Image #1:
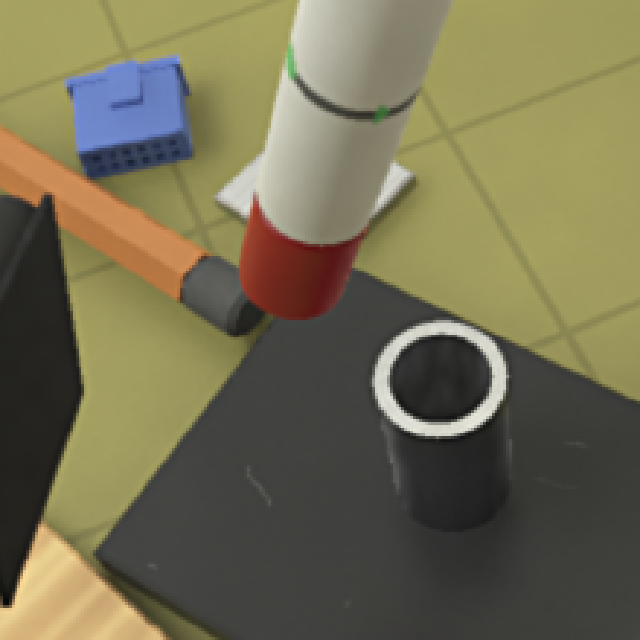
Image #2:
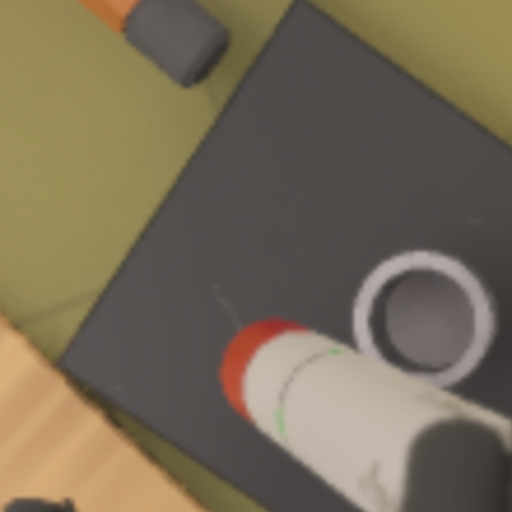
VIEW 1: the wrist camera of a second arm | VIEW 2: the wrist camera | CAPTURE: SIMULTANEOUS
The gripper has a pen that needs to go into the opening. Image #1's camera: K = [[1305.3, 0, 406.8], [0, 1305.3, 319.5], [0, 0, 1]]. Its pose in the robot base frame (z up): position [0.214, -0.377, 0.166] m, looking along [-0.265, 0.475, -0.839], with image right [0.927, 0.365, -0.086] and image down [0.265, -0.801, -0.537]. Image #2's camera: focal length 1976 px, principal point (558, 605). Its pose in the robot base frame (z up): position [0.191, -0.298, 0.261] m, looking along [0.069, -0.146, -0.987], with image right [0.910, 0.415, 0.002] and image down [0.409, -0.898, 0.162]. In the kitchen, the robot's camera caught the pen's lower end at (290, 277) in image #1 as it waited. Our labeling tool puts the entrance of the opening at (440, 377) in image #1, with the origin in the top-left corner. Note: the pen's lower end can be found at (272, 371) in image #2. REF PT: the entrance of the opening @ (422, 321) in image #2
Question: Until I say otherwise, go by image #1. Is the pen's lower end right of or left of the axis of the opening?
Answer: left

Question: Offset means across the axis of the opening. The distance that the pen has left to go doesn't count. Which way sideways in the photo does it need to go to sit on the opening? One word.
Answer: right

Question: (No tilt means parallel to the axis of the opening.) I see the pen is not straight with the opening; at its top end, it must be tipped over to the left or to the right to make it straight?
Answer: It must be tipped to the left.

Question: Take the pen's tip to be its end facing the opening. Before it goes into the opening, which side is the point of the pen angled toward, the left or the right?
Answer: It's angled toward the left.

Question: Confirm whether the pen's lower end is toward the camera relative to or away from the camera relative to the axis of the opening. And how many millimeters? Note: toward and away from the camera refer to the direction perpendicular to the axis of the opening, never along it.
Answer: toward, 2.6 mm

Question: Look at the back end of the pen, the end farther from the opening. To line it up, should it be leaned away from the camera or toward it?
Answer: Away

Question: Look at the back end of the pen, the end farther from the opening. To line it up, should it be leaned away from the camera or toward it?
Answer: Away
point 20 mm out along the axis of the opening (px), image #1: (427, 281)
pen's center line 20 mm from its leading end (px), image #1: (327, 155)
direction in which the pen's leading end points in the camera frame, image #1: [-0.23, 0.48, 0.84]
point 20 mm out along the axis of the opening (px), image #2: (409, 325)
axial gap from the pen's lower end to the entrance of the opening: 29.1 mm
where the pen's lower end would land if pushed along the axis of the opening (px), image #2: (308, 360)
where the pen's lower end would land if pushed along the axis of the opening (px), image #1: (331, 420)

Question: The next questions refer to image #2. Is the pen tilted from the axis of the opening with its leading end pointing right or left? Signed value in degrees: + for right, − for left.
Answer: -18

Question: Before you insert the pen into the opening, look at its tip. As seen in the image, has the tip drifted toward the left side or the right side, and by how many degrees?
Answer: The left side, 18 degrees
